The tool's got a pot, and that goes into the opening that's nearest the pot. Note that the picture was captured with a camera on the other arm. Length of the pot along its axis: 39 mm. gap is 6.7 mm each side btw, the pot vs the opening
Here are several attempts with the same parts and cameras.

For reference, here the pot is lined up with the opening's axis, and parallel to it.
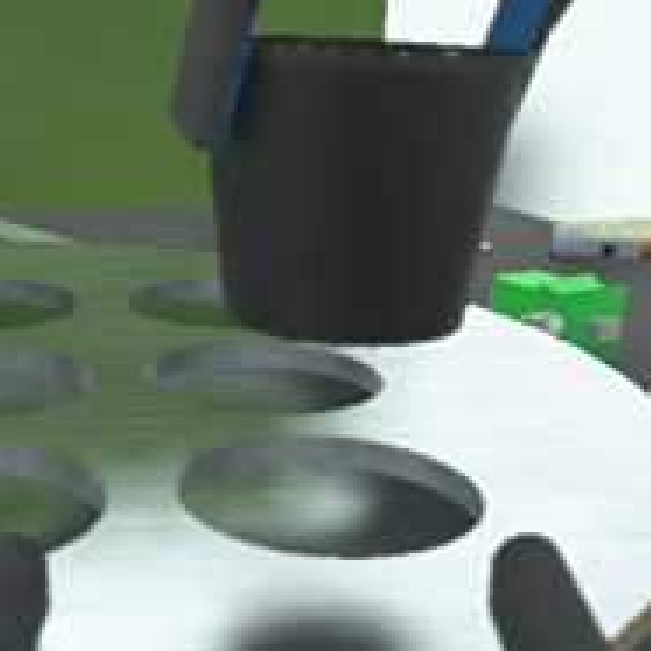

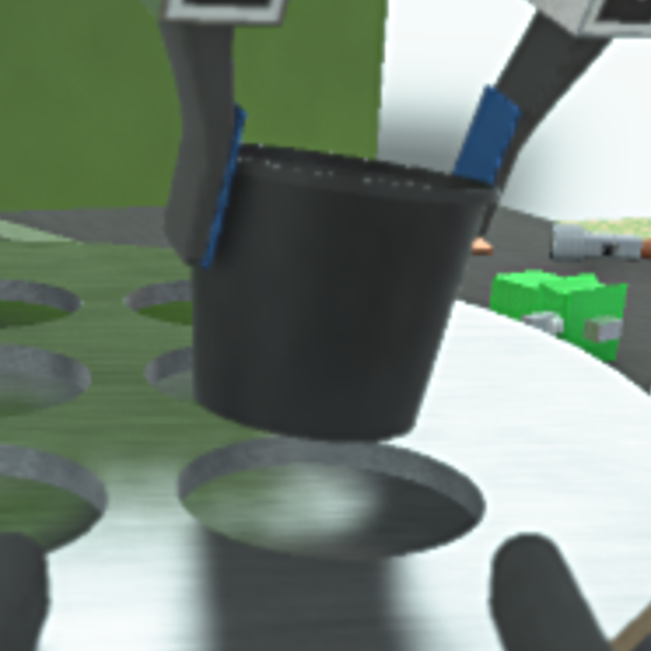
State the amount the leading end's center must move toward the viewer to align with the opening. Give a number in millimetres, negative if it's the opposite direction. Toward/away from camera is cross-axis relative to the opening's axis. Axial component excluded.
+6
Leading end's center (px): (304, 406)
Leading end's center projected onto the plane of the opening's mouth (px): (300, 472)

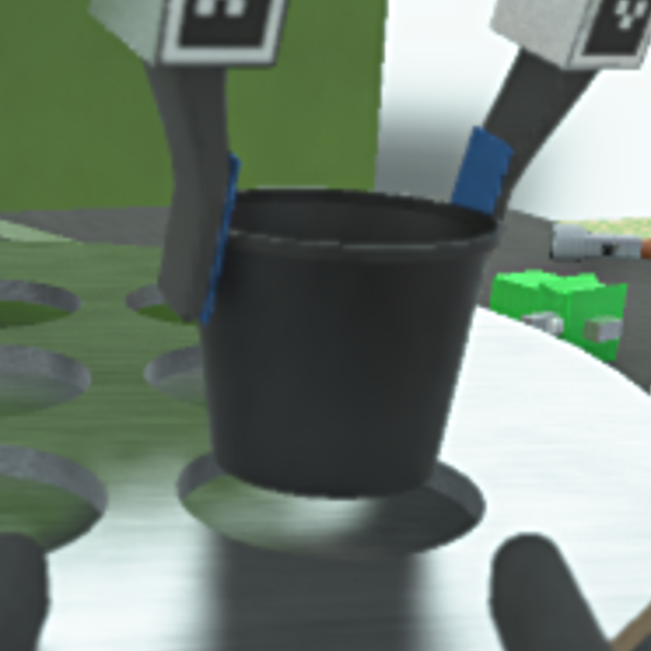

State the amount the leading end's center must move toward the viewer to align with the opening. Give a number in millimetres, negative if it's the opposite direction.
+3
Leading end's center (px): (324, 454)
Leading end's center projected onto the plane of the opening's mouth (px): (322, 482)

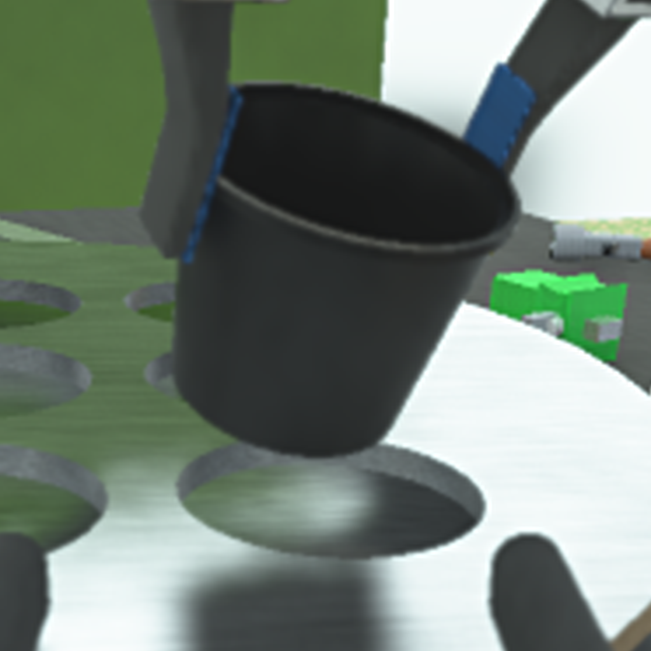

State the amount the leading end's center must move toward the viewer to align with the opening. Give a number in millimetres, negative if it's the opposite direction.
+1
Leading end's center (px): (285, 383)
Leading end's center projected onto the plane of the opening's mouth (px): (279, 483)

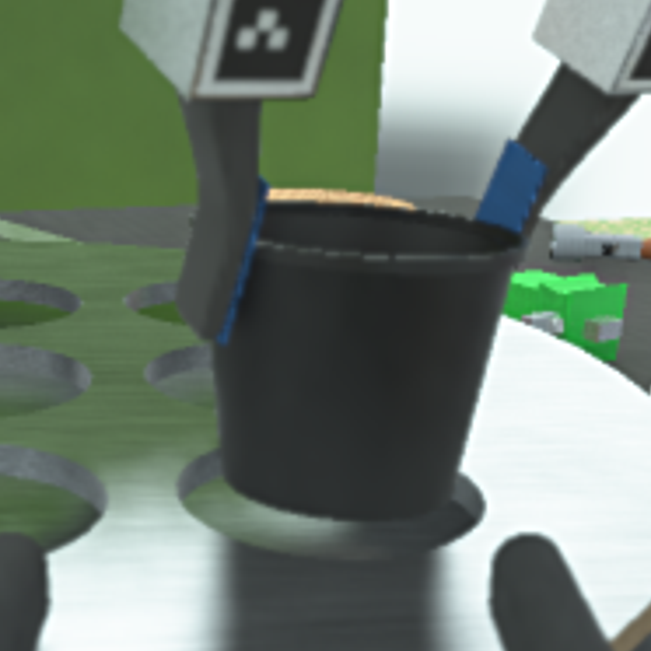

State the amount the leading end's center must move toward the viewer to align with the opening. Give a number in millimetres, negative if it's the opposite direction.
-5
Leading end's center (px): (337, 475)
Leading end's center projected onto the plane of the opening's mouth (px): (335, 501)

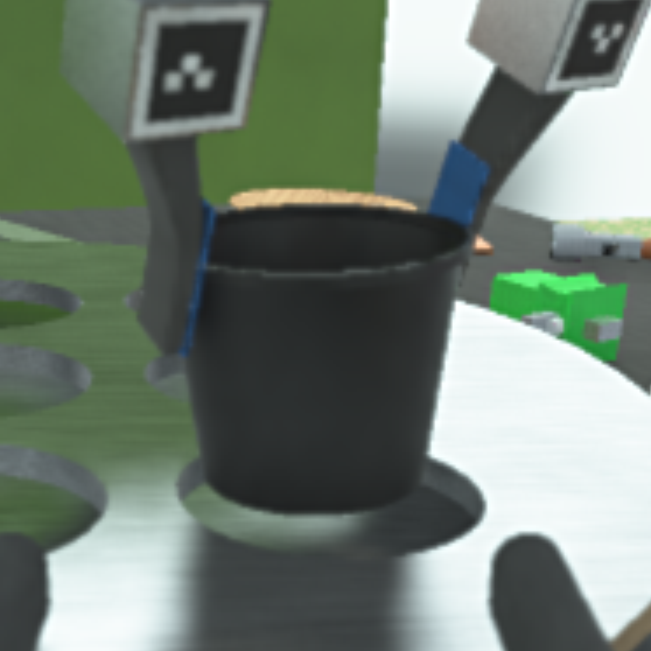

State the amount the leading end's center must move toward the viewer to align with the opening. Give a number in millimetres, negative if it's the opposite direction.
+5
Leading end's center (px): (313, 468)
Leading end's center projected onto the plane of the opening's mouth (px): (313, 476)

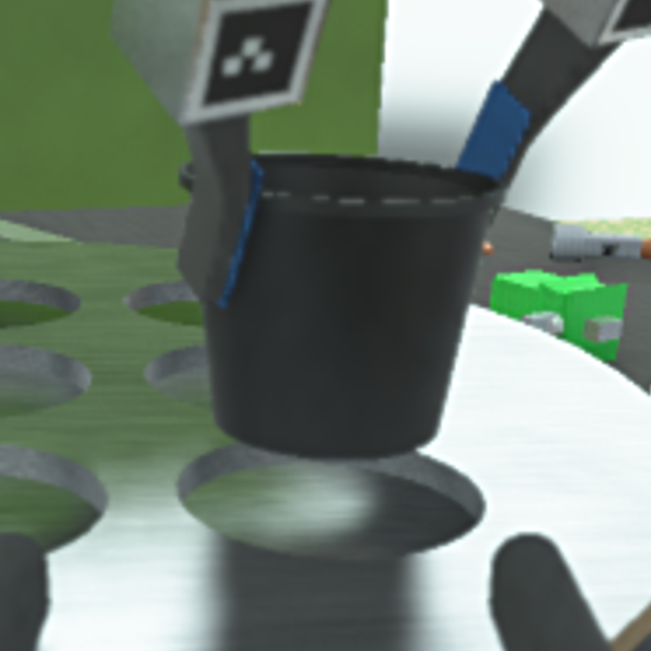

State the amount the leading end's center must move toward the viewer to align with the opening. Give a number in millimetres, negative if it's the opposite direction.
+4
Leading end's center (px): (325, 419)
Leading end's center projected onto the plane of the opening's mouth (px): (321, 479)

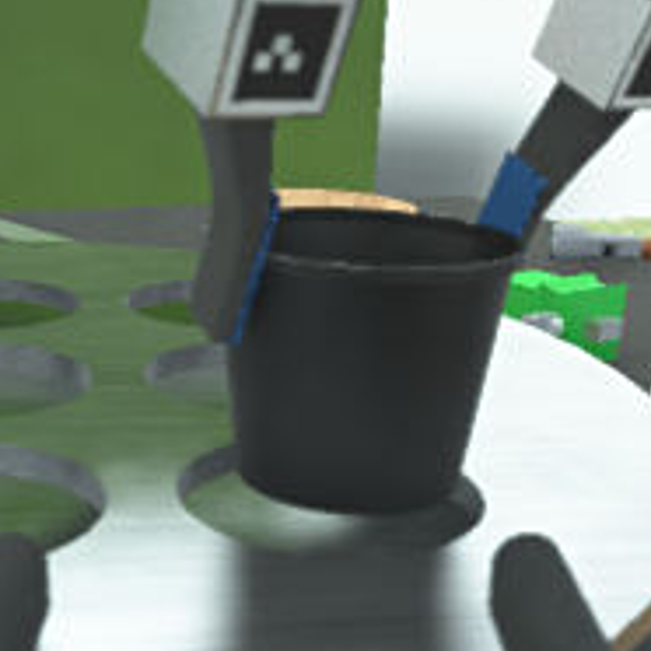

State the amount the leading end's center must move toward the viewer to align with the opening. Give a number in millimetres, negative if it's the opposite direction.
+4
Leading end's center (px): (347, 470)
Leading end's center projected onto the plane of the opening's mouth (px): (346, 481)
